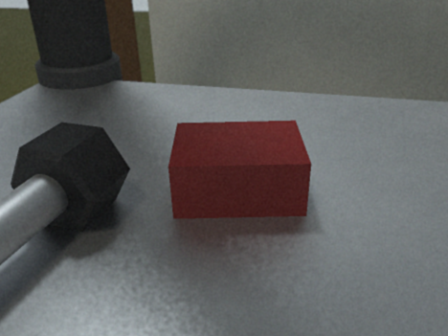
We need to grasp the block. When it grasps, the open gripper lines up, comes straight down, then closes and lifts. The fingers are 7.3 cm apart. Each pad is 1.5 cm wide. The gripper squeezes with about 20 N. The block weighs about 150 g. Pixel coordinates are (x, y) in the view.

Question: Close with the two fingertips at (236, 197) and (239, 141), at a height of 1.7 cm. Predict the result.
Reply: It's held firmly, and lifts cleanly.
